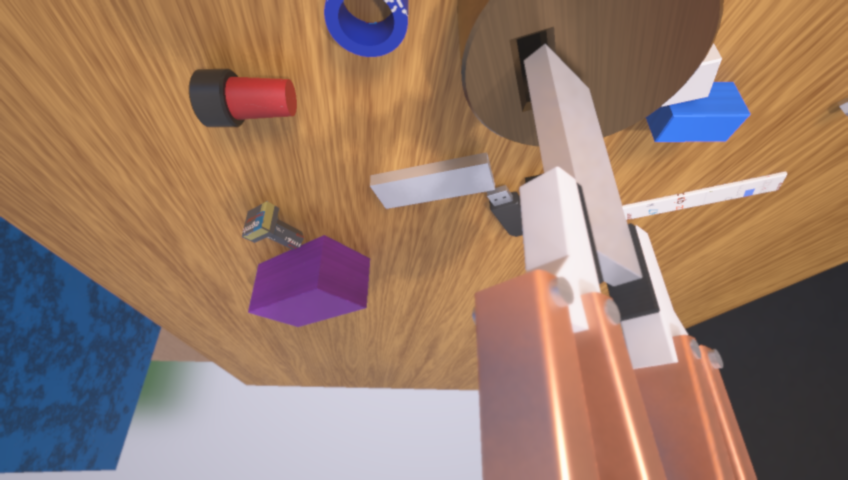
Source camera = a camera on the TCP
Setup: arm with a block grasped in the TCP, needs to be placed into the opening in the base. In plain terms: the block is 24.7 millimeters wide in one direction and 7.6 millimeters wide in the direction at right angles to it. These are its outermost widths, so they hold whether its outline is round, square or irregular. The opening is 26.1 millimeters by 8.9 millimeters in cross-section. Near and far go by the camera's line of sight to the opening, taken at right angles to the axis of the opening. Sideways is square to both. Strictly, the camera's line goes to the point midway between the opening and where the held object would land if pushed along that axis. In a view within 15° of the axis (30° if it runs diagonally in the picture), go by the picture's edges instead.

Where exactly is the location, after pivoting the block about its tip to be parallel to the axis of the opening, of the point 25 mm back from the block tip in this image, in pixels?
[571, 133]
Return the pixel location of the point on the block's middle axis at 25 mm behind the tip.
[571, 133]
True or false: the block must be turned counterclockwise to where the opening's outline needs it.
False
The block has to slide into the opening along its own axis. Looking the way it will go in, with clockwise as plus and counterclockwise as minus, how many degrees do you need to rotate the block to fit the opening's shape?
+29.7°
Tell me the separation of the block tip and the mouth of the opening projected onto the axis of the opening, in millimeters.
3 mm
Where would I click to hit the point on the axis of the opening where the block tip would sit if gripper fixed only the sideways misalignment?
[537, 79]
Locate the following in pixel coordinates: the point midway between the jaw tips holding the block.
[589, 213]
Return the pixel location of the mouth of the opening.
[536, 73]
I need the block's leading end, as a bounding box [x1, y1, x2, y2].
[524, 43, 588, 101]
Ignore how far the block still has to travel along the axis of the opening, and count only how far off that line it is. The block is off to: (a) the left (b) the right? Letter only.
b
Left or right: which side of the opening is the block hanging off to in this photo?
right
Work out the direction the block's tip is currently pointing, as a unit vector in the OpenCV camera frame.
[0.00, -0.88, 0.48]
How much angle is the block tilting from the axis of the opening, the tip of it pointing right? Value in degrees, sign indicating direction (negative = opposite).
0.0
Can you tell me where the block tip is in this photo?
[557, 74]
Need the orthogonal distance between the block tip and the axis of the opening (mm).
6 mm
